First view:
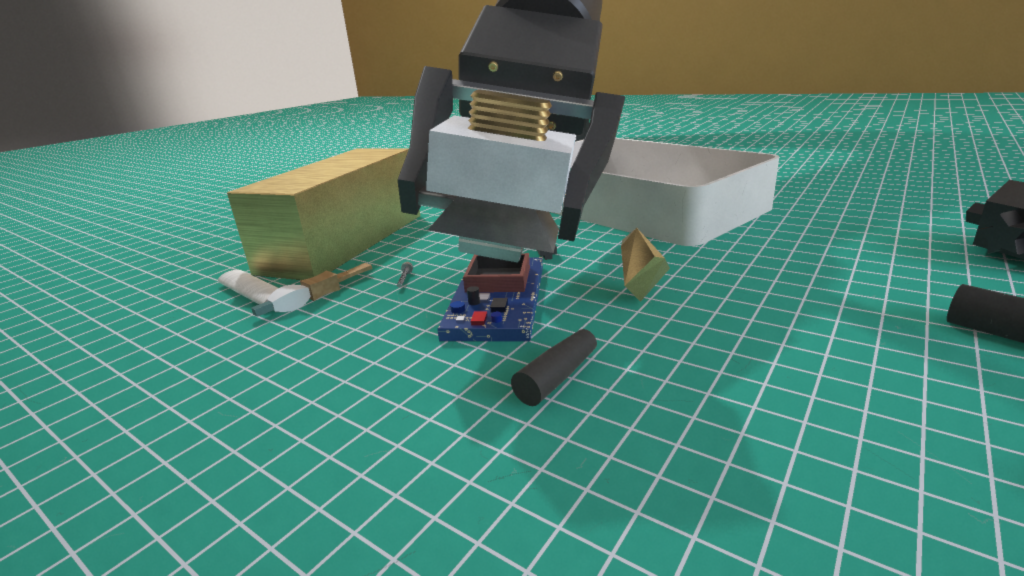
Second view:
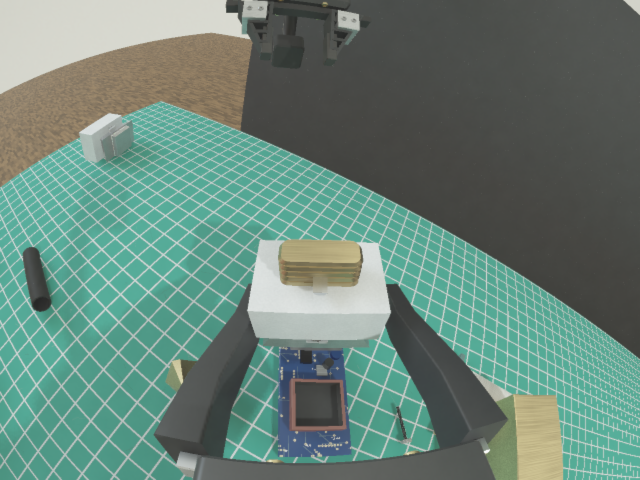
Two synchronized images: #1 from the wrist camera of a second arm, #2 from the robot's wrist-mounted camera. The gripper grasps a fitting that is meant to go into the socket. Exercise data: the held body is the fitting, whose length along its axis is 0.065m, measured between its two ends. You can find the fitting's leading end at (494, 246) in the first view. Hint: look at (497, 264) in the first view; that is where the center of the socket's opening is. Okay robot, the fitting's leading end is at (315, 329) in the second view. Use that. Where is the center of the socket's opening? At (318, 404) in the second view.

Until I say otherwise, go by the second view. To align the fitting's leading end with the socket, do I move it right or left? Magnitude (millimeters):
Right, 7.7 mm
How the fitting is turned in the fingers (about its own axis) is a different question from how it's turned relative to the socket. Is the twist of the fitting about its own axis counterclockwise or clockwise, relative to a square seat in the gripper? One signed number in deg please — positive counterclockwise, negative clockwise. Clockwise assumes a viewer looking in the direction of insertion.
-1.2
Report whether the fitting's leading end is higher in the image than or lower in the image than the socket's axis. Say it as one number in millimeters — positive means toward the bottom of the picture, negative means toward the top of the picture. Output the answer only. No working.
-37.6
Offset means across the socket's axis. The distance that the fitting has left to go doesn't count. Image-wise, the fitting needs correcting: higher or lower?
Lower
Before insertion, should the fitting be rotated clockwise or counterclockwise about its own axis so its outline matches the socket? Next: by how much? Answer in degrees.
Counterclockwise, 2.3°
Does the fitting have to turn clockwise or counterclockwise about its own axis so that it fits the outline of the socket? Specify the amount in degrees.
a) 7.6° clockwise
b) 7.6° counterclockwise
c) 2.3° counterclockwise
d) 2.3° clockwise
c
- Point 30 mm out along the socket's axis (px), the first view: (492, 210)
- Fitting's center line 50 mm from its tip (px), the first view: (507, 134)
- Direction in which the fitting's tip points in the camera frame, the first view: [-0.12, 0.88, 0.46]
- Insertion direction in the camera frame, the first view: [0.07, 0.90, 0.42]
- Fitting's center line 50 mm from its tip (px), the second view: (319, 275)
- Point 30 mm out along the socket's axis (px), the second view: (333, 393)
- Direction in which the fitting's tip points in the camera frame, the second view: [-0.04, 0.70, 0.71]
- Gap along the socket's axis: 24.6 mm
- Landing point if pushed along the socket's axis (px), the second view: (307, 345)
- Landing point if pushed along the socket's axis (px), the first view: (498, 294)
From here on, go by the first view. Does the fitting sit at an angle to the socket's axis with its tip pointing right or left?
Left
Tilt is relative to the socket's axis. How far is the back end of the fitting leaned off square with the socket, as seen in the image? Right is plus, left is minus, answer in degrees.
10.9°
